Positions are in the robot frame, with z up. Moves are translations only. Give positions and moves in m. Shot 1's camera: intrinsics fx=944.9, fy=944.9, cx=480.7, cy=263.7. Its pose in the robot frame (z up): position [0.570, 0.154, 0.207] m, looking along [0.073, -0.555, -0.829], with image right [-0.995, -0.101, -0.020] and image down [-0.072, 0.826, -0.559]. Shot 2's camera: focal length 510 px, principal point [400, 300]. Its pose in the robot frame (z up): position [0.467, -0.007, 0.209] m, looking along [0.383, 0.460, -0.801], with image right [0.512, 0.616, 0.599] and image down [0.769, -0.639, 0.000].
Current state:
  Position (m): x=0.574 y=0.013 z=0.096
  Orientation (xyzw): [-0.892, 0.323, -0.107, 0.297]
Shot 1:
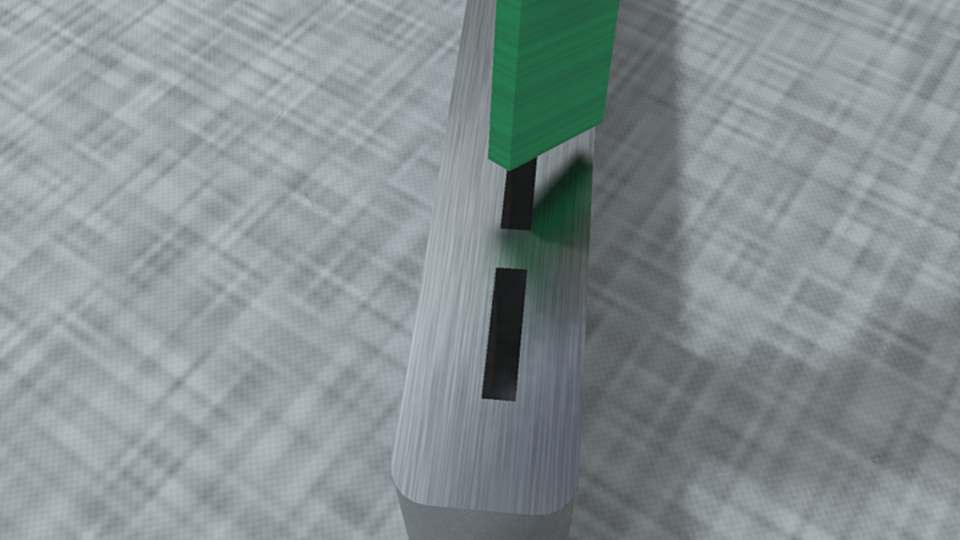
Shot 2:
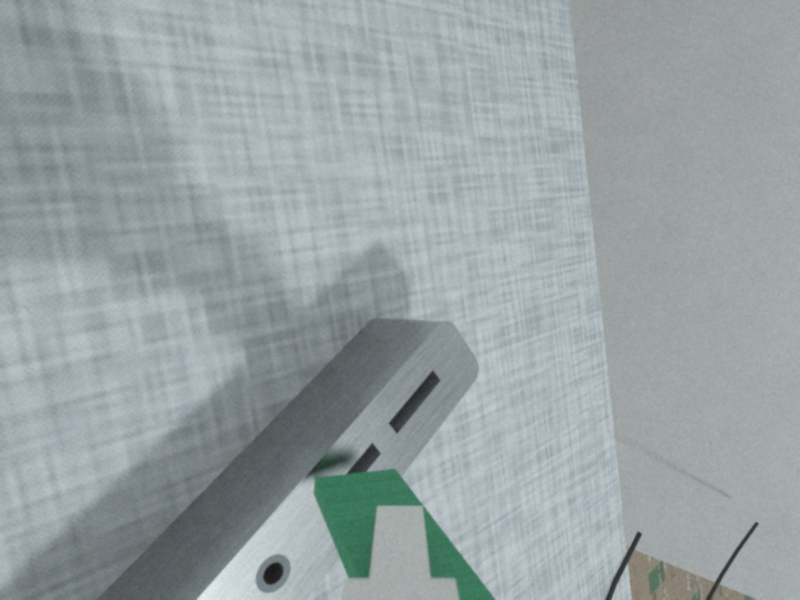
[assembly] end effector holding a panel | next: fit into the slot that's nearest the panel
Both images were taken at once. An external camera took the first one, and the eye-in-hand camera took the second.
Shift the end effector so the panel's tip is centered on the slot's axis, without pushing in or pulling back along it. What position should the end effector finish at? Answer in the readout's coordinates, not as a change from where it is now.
x=0.579 y=0.014 z=0.096

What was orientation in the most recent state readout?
[-0.892, 0.323, -0.107, 0.297]

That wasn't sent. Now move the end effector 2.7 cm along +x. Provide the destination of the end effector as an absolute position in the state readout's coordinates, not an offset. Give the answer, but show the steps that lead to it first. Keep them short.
Now at x=0.574 y=0.013 z=0.096
Move by x=0.027 y=0.000 z=0.000
x: 0.574 + 0.027 = 0.601
y: 0.013 + 0.000 = 0.013
z: 0.096 + 0.000 = 0.096
So: x=0.601 y=0.013 z=0.096
